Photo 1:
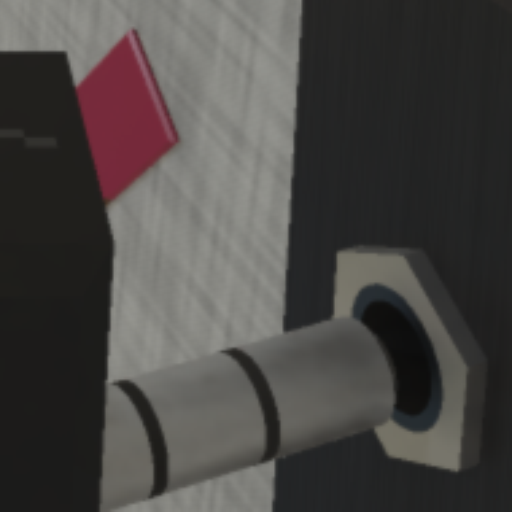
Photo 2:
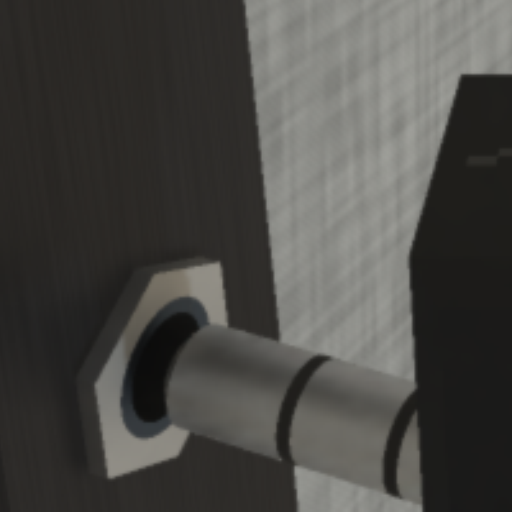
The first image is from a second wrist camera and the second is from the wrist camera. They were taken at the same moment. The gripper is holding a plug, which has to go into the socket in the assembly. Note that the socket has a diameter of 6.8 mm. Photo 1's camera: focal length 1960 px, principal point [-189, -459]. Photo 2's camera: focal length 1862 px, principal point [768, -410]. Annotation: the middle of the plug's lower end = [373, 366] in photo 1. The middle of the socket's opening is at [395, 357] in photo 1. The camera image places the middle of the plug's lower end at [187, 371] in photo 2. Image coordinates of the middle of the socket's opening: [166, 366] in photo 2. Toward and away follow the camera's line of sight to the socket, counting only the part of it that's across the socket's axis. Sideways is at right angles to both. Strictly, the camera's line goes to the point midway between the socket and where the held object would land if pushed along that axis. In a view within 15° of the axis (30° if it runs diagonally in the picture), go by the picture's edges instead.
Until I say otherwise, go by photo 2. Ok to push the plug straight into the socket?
Yes. It's lined up and straight, so slide it straight in.
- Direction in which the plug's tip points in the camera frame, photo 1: [0.93, -0.10, 0.36]
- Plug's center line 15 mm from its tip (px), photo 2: [389, 433]
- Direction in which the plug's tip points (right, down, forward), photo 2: [-0.93, -0.11, 0.34]
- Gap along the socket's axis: 1.7 mm
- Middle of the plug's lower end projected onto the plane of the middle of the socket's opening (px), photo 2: [165, 365]
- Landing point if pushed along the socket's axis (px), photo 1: [396, 360]
